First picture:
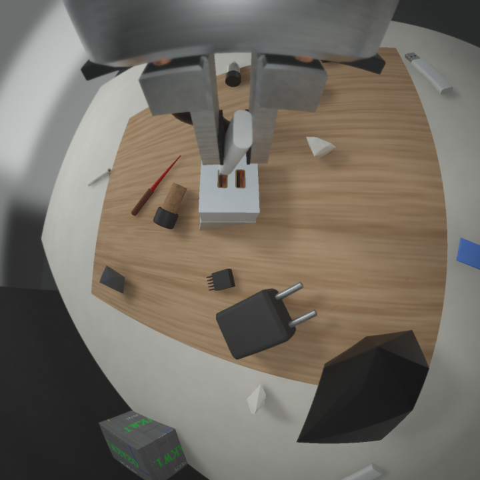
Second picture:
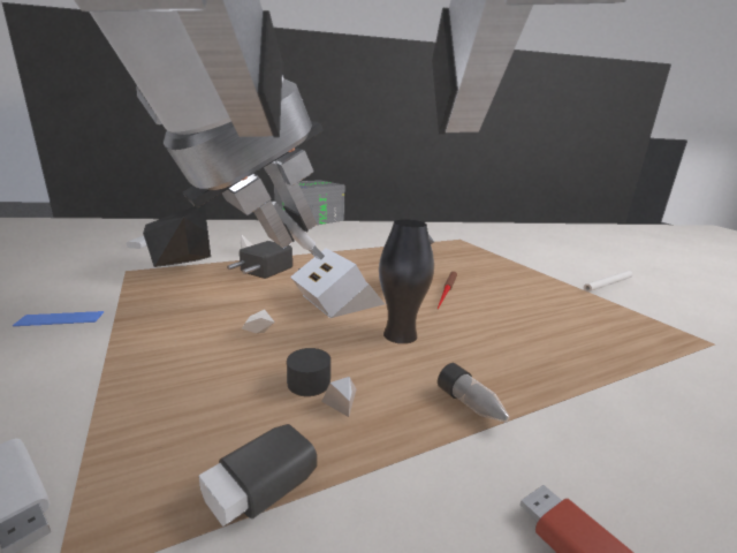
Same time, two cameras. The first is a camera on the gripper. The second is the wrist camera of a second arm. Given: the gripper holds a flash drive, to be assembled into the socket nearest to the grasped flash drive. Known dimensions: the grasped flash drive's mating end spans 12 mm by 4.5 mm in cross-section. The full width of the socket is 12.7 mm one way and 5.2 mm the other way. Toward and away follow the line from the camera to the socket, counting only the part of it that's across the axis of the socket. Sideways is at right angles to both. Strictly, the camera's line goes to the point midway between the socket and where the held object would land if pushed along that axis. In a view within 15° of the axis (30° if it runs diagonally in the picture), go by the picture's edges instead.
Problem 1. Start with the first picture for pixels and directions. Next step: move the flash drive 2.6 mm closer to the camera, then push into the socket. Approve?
Not yet. Tilt the flash drive's rear end 8 deg left and 13 deg farther from the camera, pivoting on its tip. Then make that move, and guide it straight in.
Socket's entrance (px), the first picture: (222, 178)
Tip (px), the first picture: (222, 166)
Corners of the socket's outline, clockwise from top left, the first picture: (219, 170), (226, 170), (226, 187), (218, 187)
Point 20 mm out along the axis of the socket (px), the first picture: (222, 163)
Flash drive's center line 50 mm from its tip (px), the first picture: (240, 132)
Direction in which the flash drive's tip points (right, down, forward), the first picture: [-0.22, -0.05, 0.97]
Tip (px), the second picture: (320, 257)
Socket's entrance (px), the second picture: (326, 267)
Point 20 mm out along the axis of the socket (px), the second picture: (314, 248)
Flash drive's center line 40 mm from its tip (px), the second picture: (283, 219)
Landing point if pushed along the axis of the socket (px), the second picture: (327, 268)
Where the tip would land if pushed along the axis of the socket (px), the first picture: (222, 175)
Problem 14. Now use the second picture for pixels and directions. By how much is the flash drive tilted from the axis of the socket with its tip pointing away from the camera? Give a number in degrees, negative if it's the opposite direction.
-10
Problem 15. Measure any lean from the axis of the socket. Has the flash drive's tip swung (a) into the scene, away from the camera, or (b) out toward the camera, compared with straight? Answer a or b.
b
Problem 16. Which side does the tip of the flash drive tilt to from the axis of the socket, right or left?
Right
